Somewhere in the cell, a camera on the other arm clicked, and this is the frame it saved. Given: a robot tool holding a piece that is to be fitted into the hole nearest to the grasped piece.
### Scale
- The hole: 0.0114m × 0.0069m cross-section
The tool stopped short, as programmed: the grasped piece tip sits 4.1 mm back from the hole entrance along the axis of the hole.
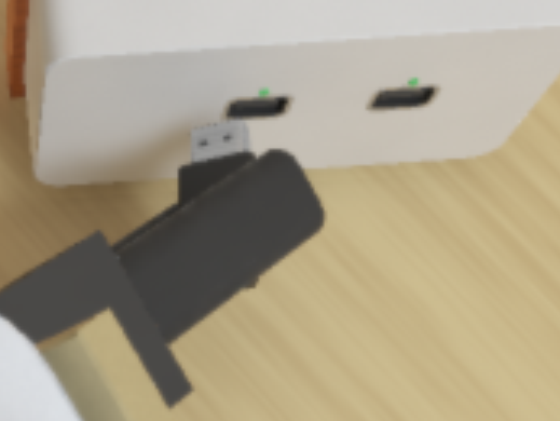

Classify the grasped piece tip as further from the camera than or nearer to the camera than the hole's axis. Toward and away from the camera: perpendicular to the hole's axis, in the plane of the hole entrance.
Nearer
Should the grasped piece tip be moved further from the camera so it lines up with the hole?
Yes
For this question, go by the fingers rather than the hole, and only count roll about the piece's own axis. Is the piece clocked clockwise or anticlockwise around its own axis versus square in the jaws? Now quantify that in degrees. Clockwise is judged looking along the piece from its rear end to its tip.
Clockwise, 30.2 deg
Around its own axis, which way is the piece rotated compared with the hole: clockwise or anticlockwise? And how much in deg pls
Anticlockwise, 28.7 deg
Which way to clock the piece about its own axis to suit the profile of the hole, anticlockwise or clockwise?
Clockwise
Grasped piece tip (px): (219, 129)
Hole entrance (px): (257, 108)
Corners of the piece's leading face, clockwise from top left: (188, 129), (241, 116), (251, 130), (198, 142)
